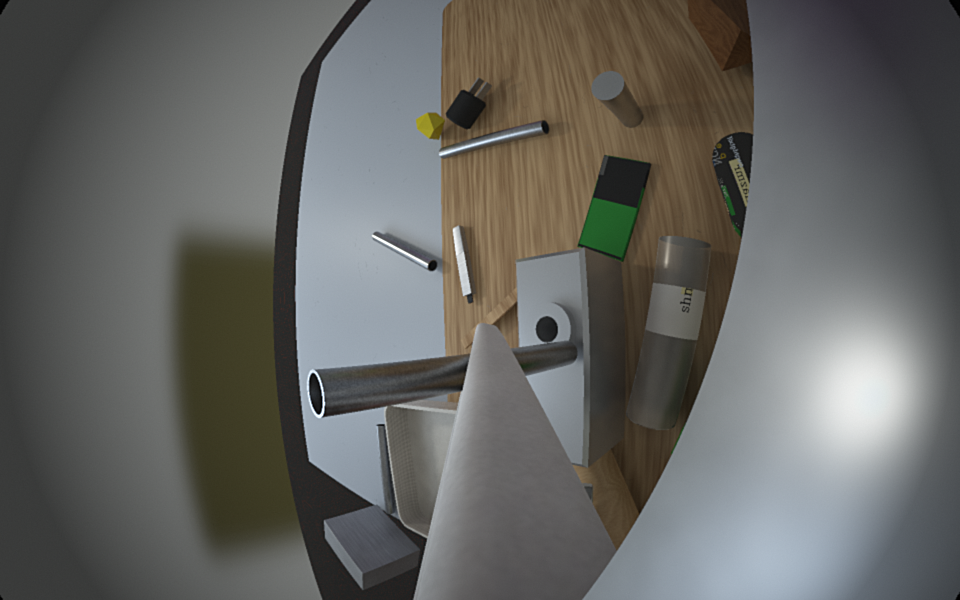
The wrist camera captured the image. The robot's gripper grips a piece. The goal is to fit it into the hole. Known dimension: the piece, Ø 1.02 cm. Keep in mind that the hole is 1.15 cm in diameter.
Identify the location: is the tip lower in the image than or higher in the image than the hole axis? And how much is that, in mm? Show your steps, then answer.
Tip at (566, 352), hole at (546, 329)
Gap along the axis ≈ 1.5 mm
Pushed straight in, it lands at (568, 352)
Its miss has a component of 25.3 px toward the bottom of the picture
Scale that way ≈ 2.37 px/mm
Offset = 25.3 / 2.37 = 10.7 mm
So: Lower, 10.7 mm

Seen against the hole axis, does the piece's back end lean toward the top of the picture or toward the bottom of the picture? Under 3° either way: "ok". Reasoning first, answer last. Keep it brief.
Tip at (566, 352)
50 mm back along its center line: (484, 368)
If it were straight, that would be at (485, 366)
The difference has a component of 2.8 px toward the bottom of the picture
At about 3.34 px/mm, that's 2.8 / 3.34 = 0.8 mm
Its back end leans asin(0.8 / 50) = 1° that way, so its tip points toward the top of the picture
So: ok

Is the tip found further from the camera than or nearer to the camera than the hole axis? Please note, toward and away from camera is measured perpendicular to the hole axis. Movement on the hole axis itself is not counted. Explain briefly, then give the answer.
Tip at (566, 352), hole at (546, 329)
Gap along the axis ≈ 1.5 mm
Pushed straight in, it lands at (568, 352)
Its miss has a component of 19.2 px nearer to the camera
Scale that way ≈ 2.03 px/mm
Offset = 19.2 / 2.03 = 9.5 mm
So: Nearer
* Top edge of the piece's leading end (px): (565, 340)
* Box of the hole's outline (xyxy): [535, 316, 558, 342]
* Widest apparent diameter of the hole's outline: 27 px
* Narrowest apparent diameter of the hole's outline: 22 px
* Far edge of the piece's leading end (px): (556, 353)
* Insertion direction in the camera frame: [0.68, 0.03, 0.73]
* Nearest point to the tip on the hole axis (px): (544, 329)
